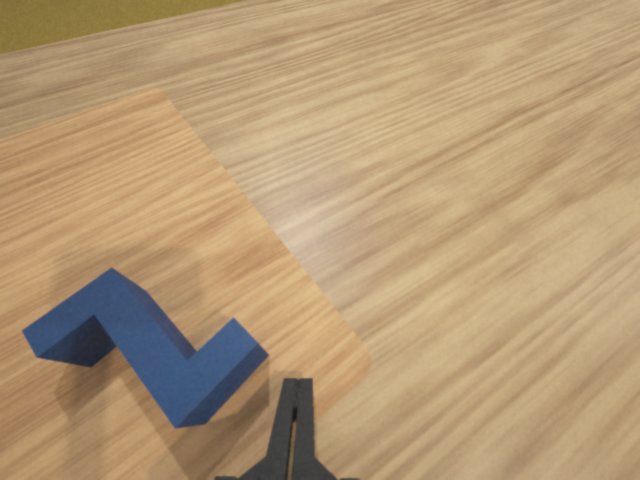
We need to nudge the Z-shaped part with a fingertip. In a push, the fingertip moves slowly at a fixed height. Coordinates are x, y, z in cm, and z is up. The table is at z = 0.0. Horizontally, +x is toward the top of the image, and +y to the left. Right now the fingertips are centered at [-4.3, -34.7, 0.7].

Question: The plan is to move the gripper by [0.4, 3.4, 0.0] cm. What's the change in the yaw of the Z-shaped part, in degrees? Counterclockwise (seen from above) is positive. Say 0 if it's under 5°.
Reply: 0

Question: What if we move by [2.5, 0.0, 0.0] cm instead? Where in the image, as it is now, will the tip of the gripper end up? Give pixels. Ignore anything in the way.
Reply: [300, 334]
